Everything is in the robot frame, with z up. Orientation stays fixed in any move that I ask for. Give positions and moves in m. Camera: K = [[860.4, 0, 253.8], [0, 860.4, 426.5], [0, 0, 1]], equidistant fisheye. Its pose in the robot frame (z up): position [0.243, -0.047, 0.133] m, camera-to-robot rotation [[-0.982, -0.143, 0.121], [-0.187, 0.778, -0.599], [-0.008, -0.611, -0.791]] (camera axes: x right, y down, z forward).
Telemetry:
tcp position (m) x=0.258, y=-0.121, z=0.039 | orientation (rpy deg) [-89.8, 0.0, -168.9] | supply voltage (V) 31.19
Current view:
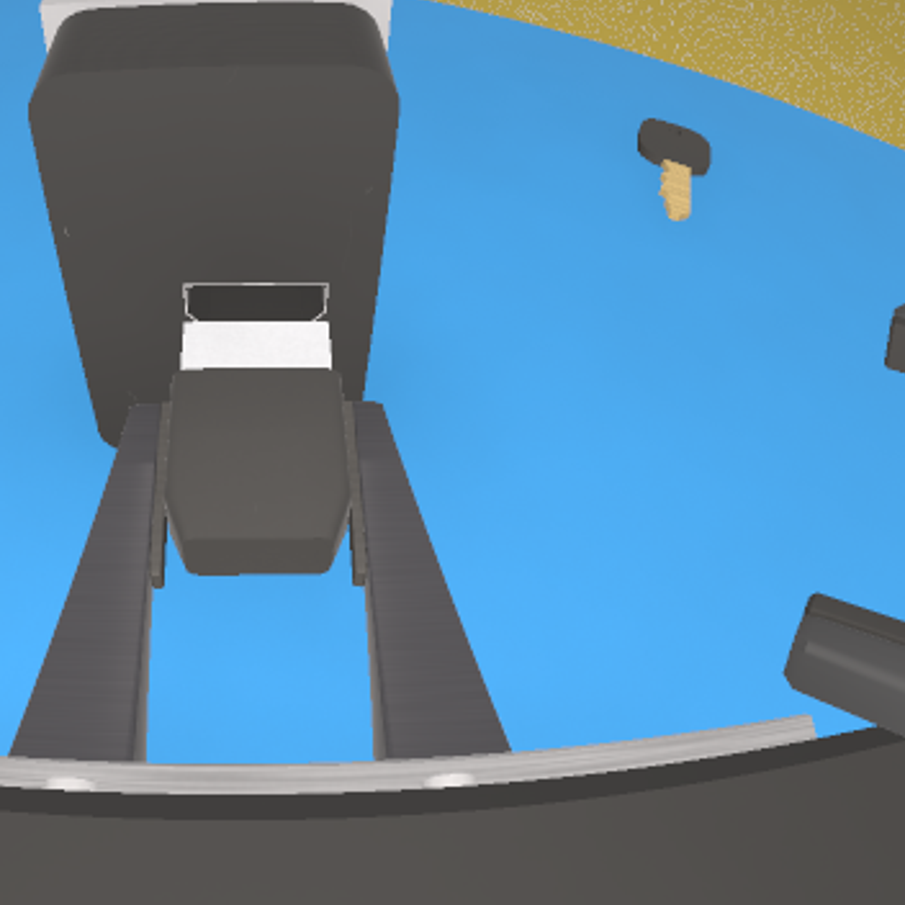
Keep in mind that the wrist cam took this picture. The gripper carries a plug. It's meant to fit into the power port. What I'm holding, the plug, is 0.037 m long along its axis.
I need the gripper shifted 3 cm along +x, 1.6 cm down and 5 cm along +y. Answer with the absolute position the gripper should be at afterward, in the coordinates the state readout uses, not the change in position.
x=0.288, y=-0.071, z=0.023
